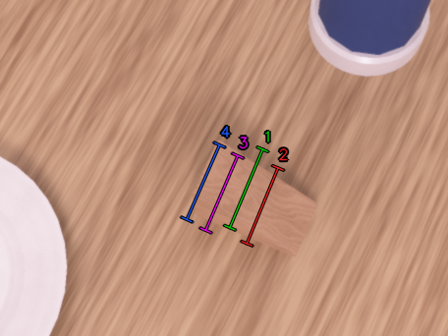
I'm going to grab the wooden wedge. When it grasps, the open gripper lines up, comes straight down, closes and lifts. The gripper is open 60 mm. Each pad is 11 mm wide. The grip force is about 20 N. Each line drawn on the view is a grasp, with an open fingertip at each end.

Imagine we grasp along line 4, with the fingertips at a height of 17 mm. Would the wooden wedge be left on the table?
No
